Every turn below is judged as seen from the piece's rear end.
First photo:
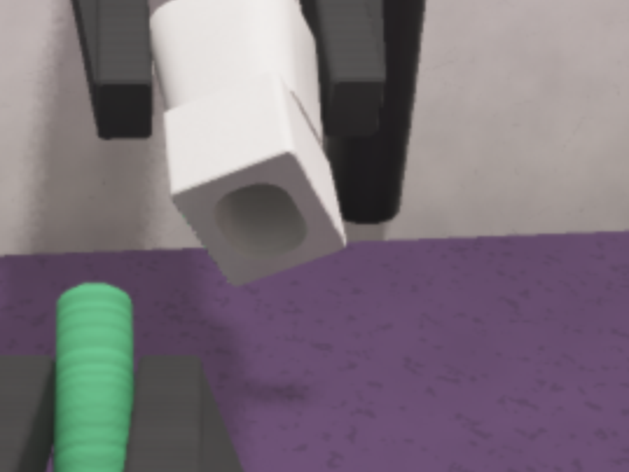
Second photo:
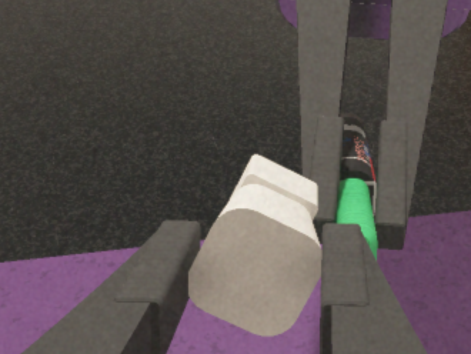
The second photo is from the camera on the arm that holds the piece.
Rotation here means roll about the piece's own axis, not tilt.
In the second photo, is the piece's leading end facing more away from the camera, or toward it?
Away
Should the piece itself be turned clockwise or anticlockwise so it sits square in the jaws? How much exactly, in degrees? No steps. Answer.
Anticlockwise, 27°
